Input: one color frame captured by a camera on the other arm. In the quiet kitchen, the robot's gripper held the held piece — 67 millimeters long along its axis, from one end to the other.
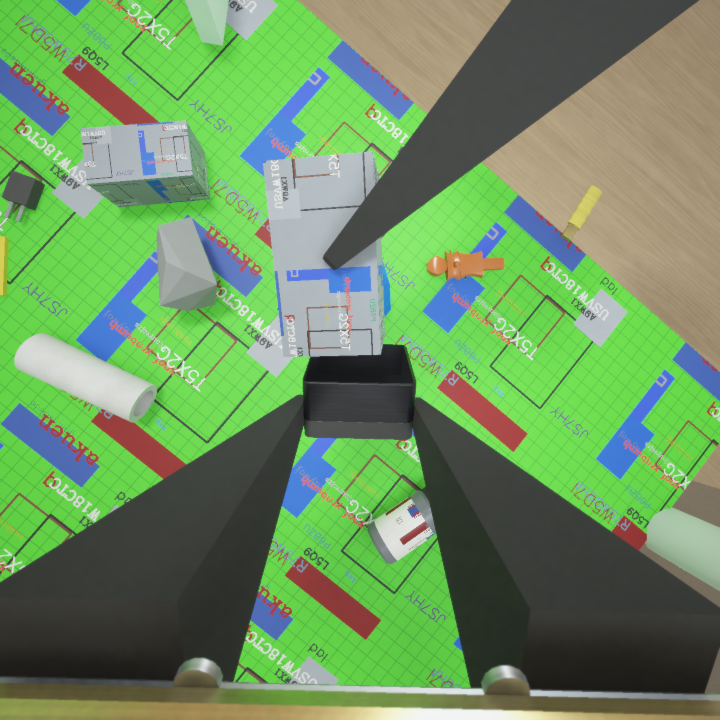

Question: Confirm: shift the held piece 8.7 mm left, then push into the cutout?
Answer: Not yet. That move goes the wrong way. Tilt the held piece's back end 4.1 degrees right and 8.5 degrees to the near side, pivoting on its tip. Roll it 5.4 degrees counterclockwise, as seen from its back end. Move the held piece 8.7 mm right. Then guide it straight in.
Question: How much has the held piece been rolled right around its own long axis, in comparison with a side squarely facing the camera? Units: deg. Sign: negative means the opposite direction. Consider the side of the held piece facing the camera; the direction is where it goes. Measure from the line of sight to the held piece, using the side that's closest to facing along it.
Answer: -9.9
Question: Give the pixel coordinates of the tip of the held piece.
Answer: (339, 345)
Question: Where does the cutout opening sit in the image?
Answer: (359, 360)
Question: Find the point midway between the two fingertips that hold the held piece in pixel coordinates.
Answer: (335, 256)
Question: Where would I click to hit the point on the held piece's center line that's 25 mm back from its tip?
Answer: (335, 283)
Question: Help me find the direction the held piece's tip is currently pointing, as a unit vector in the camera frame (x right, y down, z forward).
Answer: [0.05, 0.97, 0.25]
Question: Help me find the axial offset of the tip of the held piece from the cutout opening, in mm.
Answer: 6.5
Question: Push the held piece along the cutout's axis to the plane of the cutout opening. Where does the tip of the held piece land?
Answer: (339, 359)
